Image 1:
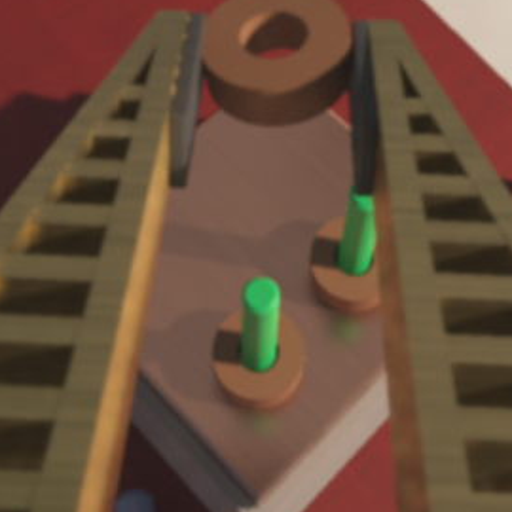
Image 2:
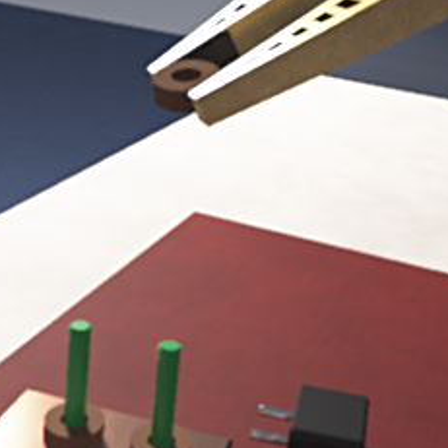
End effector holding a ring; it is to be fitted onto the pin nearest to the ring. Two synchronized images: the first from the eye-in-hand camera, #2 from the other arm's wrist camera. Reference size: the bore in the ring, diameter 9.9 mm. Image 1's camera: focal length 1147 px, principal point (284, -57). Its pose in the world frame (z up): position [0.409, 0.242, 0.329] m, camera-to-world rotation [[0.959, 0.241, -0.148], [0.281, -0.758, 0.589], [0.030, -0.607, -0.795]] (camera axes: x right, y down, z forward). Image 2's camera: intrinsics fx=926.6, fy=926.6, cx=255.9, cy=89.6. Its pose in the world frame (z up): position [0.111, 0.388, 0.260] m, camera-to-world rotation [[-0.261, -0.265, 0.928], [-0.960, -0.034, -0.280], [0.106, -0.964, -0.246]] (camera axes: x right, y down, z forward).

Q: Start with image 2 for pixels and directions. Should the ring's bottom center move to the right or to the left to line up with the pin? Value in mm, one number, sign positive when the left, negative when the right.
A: -1.5

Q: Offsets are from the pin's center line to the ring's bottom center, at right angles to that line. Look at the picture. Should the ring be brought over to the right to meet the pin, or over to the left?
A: right

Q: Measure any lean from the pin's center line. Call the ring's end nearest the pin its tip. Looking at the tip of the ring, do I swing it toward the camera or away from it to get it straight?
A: Toward

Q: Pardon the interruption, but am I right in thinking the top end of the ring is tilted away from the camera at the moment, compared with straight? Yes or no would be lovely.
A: No

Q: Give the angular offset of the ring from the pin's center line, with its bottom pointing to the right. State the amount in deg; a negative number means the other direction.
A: 8

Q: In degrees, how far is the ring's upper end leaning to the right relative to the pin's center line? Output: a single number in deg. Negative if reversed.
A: -8

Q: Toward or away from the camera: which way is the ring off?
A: Away from the camera

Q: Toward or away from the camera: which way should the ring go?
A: Toward the camera
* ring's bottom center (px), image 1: (279, 73)
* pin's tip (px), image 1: (260, 293)
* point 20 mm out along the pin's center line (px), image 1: (261, 256)
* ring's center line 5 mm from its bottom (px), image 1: (276, 48)
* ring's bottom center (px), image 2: (188, 97)
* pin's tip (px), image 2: (170, 345)
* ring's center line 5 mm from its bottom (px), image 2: (187, 82)
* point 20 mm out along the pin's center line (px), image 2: (175, 291)
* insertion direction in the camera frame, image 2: [-0.11, 0.96, 0.25]
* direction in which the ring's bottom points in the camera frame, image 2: [0.03, 0.89, 0.46]
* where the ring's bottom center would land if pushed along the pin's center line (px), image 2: (165, 343)
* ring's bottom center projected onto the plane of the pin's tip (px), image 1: (268, 290)

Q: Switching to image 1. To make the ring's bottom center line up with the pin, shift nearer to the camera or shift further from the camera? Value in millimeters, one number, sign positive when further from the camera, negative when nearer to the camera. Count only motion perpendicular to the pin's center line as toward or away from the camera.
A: -0.9
